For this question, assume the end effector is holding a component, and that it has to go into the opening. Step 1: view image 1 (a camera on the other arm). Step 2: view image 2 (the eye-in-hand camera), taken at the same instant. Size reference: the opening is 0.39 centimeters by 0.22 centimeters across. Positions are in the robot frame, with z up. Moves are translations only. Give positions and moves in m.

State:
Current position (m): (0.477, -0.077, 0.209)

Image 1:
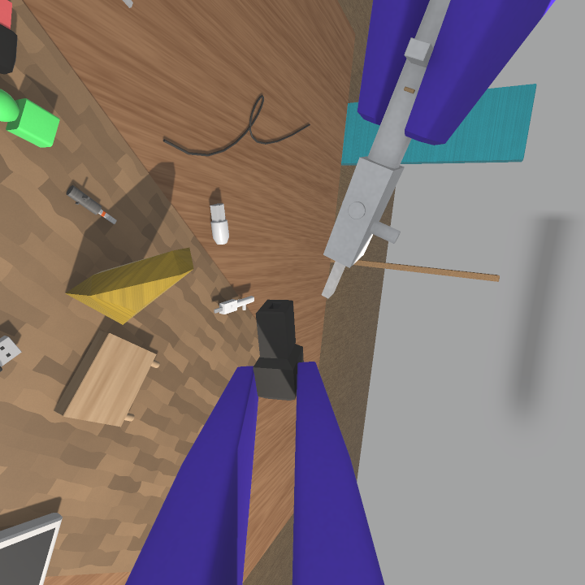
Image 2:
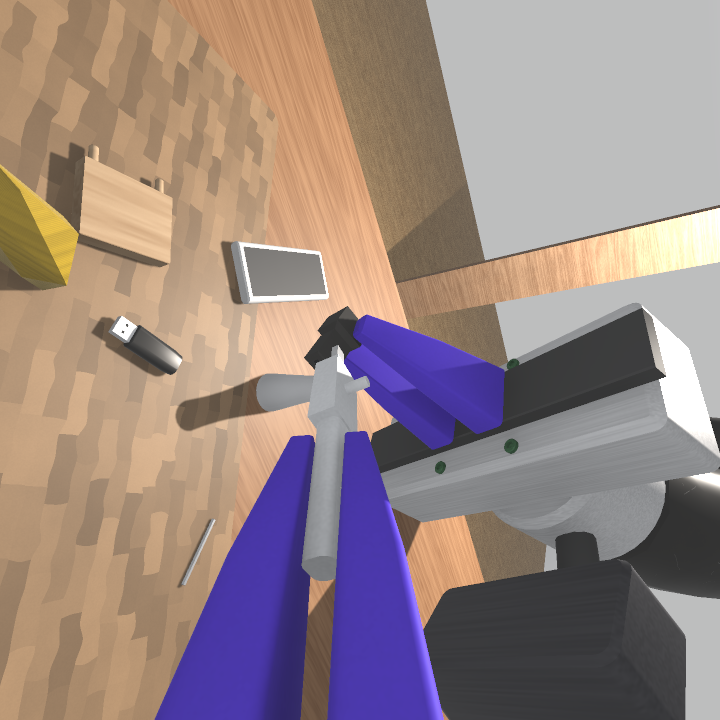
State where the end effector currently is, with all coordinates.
(0.477, -0.077, 0.209)
